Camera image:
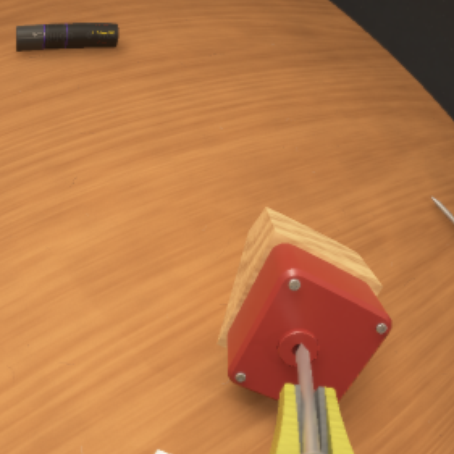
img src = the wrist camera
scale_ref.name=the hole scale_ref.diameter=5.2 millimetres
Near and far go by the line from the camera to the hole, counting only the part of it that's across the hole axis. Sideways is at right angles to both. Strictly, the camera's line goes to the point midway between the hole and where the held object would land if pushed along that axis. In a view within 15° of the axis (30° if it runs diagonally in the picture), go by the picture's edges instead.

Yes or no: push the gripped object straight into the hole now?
No. Tilt the gripped object's rear end 4° right, pivoting on its tip. Shift the gripped object 1.6 mm left and 2.9 mm farther from the camera. Then push it straight in.
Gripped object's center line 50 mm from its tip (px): x=310, y=434
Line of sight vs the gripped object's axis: 30°
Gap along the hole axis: 1.1 mm
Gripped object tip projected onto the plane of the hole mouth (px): x=301, y=342
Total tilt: 5°
